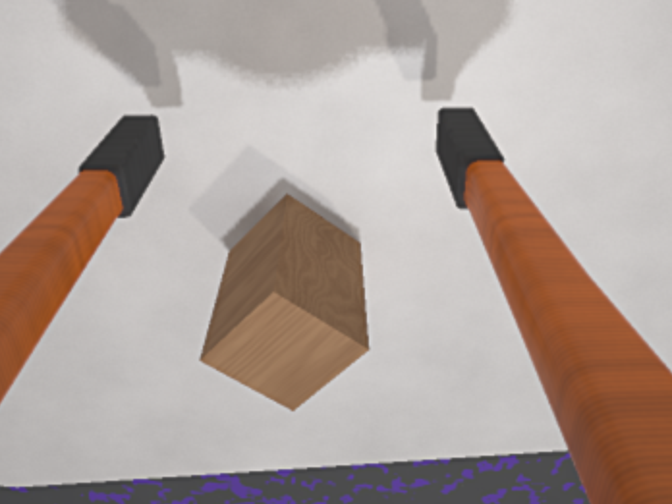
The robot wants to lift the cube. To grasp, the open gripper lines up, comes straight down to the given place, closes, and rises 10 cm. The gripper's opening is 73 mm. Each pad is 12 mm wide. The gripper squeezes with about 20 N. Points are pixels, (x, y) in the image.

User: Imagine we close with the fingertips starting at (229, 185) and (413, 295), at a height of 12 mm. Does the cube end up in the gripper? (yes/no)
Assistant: yes
